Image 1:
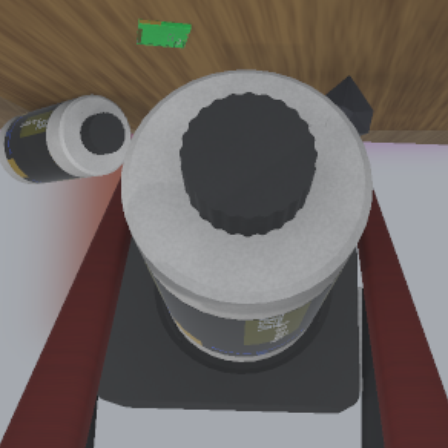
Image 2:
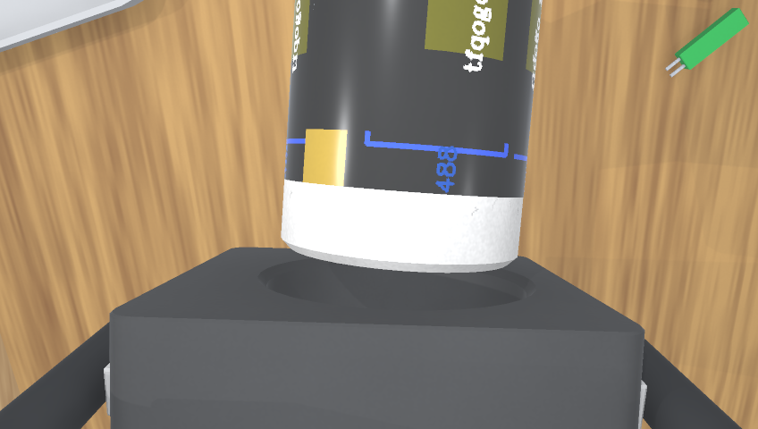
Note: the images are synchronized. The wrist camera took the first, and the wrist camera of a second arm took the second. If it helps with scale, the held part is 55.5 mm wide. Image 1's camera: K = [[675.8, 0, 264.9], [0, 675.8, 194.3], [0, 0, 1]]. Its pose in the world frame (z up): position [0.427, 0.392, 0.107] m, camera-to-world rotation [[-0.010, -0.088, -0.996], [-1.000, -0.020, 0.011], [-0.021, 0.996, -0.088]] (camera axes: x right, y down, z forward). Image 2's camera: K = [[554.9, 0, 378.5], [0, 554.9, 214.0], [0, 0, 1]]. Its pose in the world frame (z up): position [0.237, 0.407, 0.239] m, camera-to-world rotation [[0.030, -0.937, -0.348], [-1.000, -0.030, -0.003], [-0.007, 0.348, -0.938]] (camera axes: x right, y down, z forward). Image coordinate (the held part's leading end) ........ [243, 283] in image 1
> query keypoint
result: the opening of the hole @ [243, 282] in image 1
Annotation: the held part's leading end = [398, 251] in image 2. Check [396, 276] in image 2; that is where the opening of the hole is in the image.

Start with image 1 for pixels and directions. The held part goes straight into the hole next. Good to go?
No. Tilt the held part's back end 2° left, pivoting on its leading end. Then push it straight in.
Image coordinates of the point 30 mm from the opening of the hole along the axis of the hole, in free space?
[240, 261]
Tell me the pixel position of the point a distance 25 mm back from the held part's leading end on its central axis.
[244, 266]
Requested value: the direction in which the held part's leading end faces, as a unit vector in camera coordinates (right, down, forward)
[-0.04, 0.35, 0.94]
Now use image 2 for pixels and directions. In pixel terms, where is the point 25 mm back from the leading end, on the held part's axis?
[406, 146]
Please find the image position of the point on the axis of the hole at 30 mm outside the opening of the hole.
[400, 152]
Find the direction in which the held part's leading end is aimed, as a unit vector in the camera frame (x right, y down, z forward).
[-0.07, 0.99, 0.08]
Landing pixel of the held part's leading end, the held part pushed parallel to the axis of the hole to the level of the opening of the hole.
[397, 277]
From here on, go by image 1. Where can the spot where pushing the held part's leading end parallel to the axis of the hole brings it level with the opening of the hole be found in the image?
[243, 287]
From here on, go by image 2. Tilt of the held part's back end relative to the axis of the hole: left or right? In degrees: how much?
2° right
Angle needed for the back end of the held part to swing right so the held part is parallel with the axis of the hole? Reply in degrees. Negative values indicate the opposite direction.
-2
